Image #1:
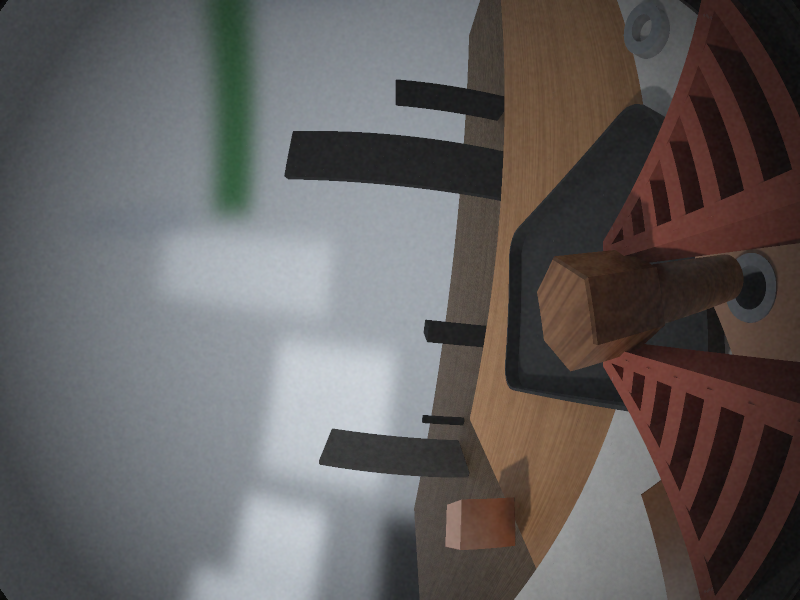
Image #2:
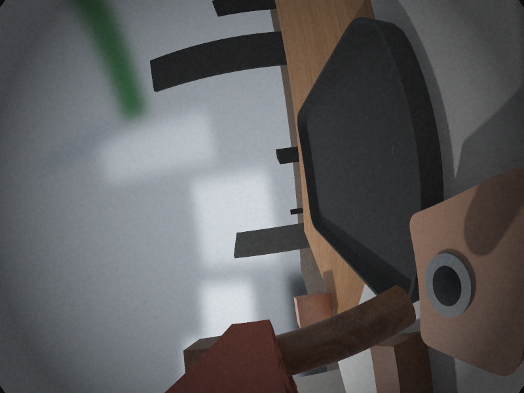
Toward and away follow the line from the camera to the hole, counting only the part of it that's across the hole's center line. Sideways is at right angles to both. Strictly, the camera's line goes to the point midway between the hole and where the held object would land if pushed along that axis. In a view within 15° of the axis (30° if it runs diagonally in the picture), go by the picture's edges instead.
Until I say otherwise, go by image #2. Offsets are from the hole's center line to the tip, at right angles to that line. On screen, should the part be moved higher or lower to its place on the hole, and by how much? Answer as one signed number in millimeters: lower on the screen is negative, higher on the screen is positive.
-0.9 mm
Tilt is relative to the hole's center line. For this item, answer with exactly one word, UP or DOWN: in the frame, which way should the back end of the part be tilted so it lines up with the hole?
UP
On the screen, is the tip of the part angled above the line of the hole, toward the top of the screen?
Yes
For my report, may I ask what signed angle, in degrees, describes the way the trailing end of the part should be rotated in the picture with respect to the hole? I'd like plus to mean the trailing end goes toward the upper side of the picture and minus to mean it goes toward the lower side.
+8°
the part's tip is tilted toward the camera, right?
yes
